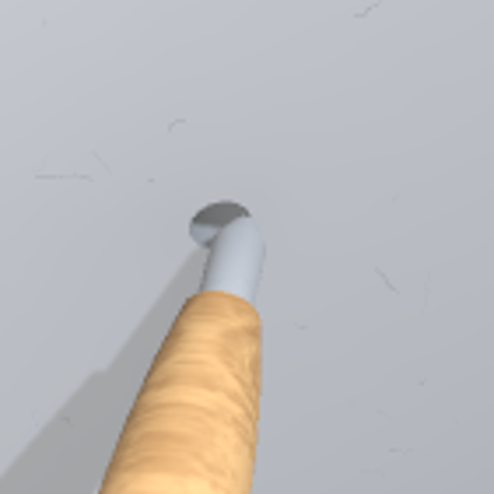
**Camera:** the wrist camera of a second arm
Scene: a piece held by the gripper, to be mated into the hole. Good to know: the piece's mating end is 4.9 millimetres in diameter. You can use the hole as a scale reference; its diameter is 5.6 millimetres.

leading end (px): (244, 224)
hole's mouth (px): (220, 225)
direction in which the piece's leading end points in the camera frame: [0.14, -0.65, 0.75]
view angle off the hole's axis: 44°

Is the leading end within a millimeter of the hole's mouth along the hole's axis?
yes
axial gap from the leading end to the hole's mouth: 1 mm
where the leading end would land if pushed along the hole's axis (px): (243, 218)
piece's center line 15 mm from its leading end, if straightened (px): (280, 345)

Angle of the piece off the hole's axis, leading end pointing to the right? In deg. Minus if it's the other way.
21

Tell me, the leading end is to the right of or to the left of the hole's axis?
right
